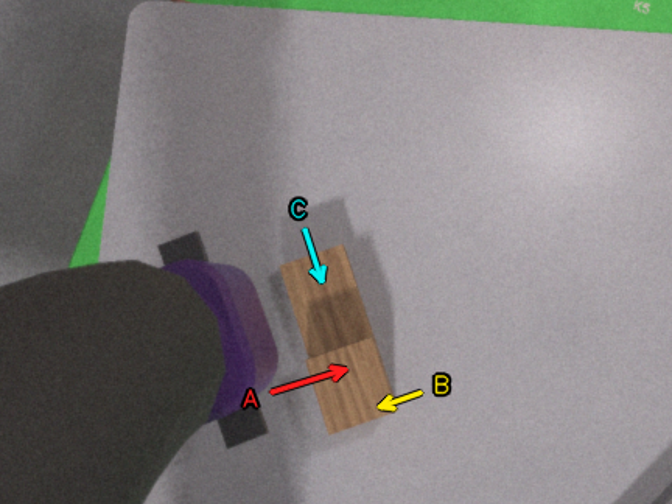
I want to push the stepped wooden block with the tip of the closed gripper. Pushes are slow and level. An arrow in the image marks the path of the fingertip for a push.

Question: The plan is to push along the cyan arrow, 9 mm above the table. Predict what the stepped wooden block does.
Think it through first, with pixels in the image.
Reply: The push goes from [305, 230] to [321, 280].
In the image, it goes mostly down.
The center of mass is at [342, 349].
The push's line passes through the center of mass.
Pushing down, through the center of mass, slides it with almost no turn.
Answer: It slides along with almost no turn.
